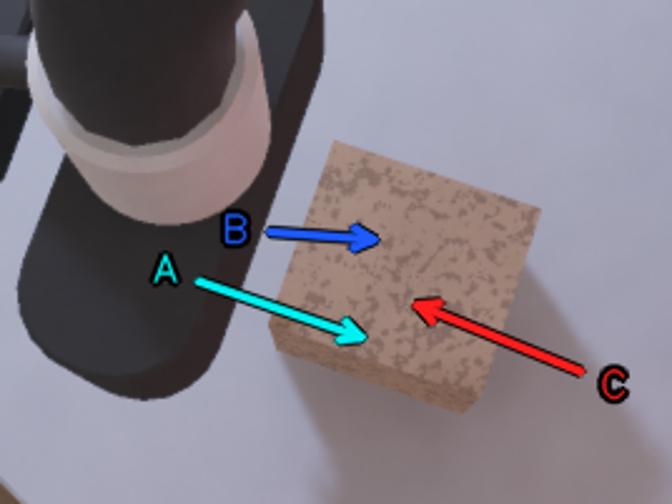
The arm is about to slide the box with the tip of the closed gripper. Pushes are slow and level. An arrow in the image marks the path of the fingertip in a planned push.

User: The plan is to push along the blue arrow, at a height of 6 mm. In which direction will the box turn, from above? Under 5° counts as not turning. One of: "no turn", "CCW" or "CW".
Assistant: CW
